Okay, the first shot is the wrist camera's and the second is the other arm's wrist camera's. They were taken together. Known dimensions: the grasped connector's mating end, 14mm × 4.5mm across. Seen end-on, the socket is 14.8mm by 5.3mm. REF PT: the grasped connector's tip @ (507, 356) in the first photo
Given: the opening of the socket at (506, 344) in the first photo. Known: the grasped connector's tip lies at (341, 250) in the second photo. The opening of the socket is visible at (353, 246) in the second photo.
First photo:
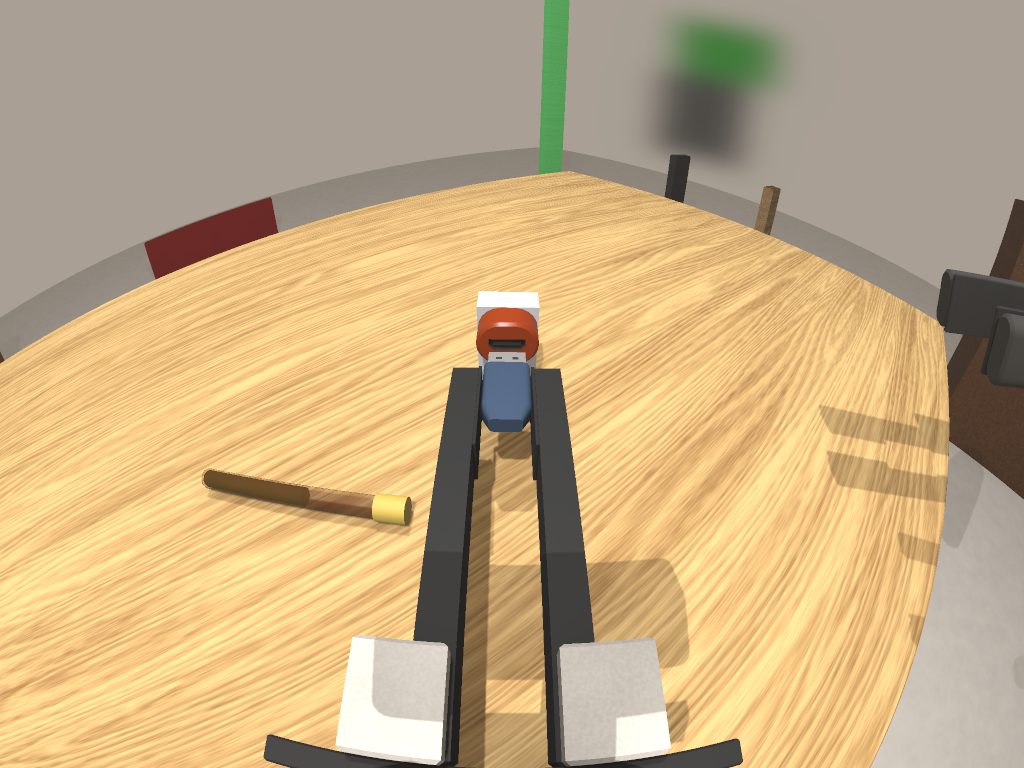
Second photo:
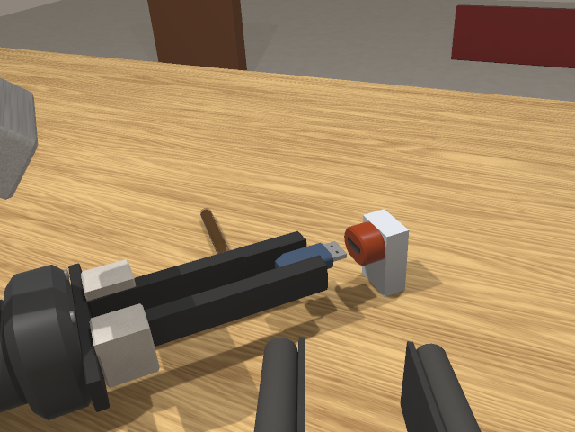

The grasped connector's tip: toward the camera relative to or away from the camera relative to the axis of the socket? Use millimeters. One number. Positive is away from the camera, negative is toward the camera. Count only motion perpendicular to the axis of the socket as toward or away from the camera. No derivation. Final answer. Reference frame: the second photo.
0

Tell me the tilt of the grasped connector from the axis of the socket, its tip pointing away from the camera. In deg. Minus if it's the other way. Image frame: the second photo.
0

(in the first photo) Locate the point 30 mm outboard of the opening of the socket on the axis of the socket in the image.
(506, 392)

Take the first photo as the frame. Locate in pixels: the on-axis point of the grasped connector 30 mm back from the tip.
(506, 408)

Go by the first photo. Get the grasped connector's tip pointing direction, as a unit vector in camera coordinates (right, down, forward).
[0.00, -0.63, 0.78]

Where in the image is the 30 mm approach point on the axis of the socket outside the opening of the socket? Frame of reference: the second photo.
(305, 261)

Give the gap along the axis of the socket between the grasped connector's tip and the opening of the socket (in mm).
8 mm

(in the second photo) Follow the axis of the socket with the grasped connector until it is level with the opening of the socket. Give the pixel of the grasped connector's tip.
(353, 246)

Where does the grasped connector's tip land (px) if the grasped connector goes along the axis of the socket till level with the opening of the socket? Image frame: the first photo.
(507, 344)
